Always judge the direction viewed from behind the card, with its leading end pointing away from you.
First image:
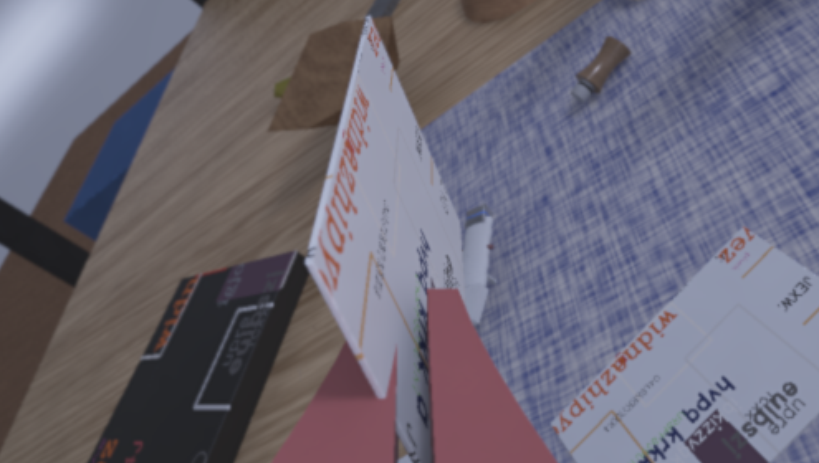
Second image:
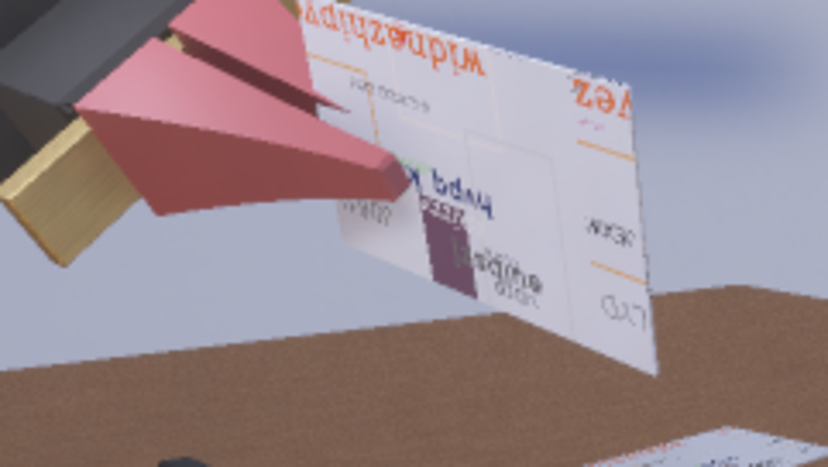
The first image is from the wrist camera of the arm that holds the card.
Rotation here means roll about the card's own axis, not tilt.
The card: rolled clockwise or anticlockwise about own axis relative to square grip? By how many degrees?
21 deg anticlockwise
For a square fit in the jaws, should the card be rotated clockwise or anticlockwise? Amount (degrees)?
21 deg clockwise
